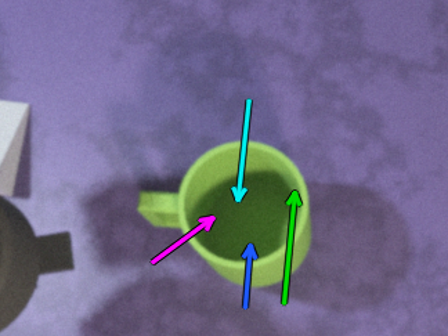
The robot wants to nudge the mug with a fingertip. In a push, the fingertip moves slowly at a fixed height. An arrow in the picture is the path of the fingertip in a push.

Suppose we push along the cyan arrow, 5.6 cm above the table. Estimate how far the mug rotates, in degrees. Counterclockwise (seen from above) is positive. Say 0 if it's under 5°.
0
